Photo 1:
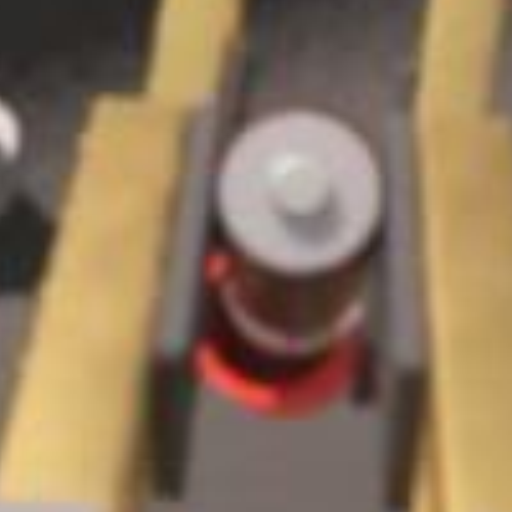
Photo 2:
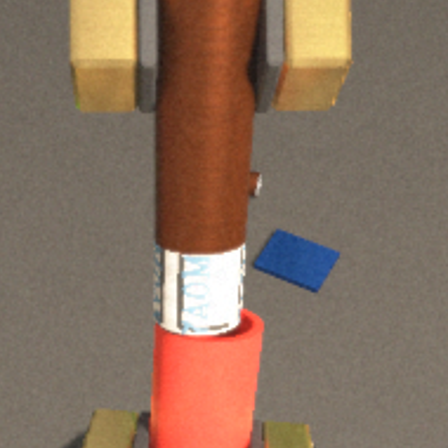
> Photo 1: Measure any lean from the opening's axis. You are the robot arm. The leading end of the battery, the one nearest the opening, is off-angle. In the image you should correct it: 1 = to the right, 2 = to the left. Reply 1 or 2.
1
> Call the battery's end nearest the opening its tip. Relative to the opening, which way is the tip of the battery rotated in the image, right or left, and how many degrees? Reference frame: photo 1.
Left, 3 degrees
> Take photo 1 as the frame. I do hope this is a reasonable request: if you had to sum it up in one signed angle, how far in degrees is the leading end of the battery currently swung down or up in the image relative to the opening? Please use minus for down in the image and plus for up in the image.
-3°
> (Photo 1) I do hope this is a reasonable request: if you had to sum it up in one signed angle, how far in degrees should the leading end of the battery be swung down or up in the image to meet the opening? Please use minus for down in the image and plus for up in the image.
+3°
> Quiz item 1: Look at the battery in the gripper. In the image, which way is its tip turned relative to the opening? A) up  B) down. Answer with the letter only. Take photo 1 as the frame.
B
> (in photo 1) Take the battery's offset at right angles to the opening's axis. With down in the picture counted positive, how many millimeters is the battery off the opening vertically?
-3.2 mm
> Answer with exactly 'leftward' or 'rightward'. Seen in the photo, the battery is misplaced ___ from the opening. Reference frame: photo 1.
rightward
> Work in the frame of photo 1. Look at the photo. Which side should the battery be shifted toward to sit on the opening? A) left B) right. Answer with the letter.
A
